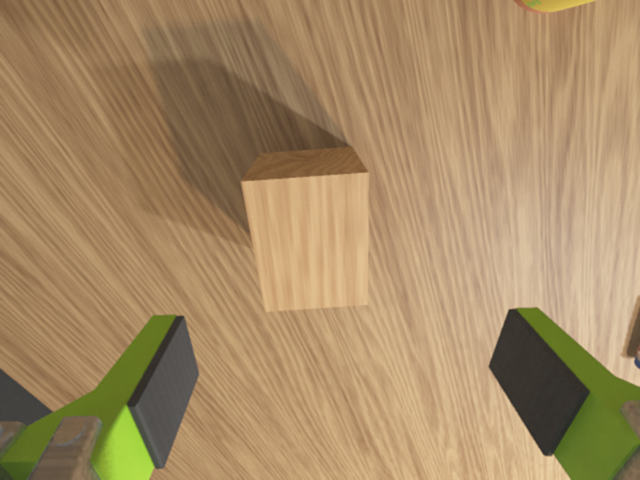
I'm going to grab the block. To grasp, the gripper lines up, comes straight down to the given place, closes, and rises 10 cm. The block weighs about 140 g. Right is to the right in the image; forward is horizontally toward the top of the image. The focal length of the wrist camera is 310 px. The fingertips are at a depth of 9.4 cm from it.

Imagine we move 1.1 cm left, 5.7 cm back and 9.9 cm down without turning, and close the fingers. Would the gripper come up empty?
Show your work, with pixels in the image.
Open fingertips: (242, 294) and (380, 292)
Their height above the table: 2.0 cm
Way in: clear.
Between the pads: nothing. They close 0.5 cm to the side of it.
Answer: Yes.
